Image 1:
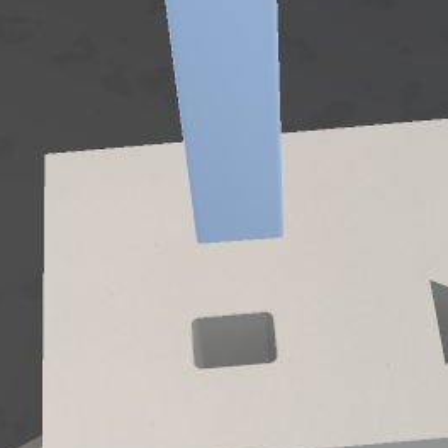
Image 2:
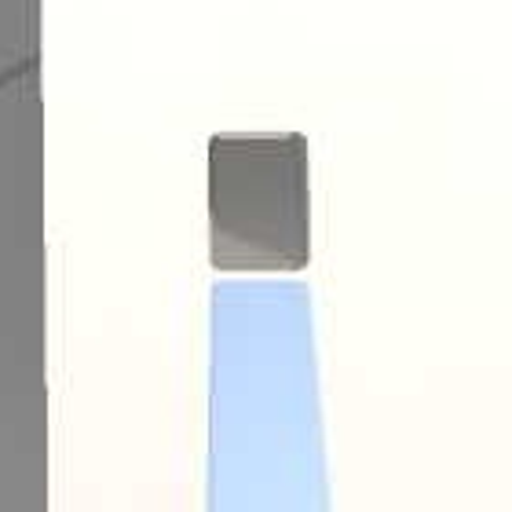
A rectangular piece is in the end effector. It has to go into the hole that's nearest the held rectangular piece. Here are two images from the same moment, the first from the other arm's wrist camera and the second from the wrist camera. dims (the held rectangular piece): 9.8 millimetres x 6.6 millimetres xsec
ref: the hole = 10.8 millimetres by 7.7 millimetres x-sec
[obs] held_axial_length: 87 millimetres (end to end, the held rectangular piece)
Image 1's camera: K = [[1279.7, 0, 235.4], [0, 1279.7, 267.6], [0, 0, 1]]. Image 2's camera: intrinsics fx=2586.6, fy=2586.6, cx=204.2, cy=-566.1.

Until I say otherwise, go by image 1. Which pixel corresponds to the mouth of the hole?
(234, 339)
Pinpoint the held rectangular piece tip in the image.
(238, 216)
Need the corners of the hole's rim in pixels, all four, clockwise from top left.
(191, 318), (272, 310), (277, 361), (194, 368)
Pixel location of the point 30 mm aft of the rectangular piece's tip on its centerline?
(223, 29)
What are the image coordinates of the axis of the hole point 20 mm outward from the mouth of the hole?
(225, 254)
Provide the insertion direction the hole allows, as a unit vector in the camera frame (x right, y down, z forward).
[0.05, 0.55, 0.84]
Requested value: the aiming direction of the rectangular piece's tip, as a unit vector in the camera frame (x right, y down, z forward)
[0.05, 0.55, 0.84]
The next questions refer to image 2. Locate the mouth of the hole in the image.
(258, 202)
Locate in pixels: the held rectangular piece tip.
(260, 353)
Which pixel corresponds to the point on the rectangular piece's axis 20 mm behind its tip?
(264, 474)
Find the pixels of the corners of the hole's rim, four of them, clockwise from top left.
(208, 132), (307, 131), (309, 271), (210, 272)
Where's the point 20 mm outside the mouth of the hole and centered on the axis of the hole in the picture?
(262, 287)
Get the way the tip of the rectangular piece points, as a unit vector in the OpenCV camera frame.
[0.01, 0.00, 1.00]
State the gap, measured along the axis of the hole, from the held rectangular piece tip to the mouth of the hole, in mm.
27.8 mm
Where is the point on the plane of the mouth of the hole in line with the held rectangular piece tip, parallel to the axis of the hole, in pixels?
(256, 225)
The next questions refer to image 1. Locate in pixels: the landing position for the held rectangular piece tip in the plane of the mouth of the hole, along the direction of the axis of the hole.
(248, 339)
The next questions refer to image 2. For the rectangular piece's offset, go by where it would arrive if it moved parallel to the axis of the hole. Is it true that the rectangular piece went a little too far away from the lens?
Yes
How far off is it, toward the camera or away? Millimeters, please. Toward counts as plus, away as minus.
-1.8 mm
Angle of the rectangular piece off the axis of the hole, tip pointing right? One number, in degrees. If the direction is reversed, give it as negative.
0.0
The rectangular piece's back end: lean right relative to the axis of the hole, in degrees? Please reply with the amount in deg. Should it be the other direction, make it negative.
0.0
